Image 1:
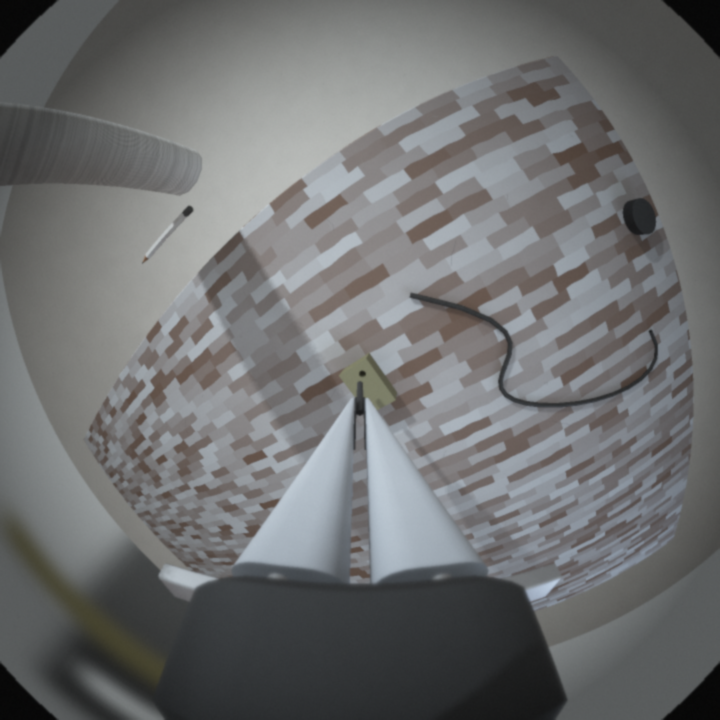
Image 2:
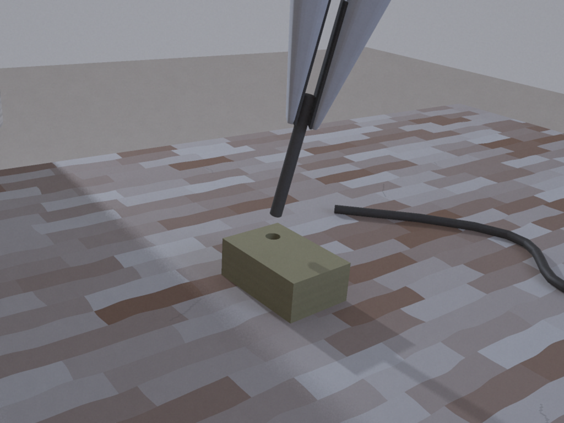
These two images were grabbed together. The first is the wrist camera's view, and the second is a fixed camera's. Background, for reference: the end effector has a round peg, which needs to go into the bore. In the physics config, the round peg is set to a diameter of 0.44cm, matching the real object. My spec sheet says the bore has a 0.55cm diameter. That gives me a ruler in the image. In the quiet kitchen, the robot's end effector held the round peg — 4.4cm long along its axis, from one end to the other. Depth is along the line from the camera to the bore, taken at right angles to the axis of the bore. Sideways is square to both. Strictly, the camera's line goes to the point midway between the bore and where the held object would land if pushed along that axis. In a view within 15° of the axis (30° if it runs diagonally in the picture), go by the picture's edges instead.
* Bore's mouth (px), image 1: (362, 374)
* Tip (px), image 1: (360, 383)
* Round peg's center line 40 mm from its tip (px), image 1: (360, 409)
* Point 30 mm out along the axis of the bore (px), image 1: (353, 390)
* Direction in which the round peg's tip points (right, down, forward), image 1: [0.00, -0.30, 0.95]
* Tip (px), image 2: (275, 215)
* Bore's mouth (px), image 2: (272, 236)
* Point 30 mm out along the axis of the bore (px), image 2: (278, 157)
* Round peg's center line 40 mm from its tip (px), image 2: (306, 105)
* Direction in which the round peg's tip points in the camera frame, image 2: [-0.26, 0.90, 0.36]
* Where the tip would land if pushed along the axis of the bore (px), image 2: (273, 240)
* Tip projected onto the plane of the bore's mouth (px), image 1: (362, 378)
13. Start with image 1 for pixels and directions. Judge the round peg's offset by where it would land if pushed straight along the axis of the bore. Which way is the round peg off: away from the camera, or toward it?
away
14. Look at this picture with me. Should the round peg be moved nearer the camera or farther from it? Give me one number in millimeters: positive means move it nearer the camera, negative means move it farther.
+3.3 mm
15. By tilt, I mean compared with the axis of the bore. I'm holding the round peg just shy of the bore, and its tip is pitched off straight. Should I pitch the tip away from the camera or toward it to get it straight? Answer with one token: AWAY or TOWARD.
TOWARD
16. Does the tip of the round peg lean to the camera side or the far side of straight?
It leans to the far side, by 5°.
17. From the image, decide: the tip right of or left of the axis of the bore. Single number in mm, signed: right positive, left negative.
1.7
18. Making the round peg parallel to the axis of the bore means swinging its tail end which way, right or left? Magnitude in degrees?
Left, 10 degrees
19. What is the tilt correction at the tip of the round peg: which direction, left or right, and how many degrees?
Right, 10°
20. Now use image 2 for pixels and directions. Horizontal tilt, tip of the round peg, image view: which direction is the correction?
Right
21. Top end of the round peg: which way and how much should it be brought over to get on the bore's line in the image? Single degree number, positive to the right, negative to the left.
-11°
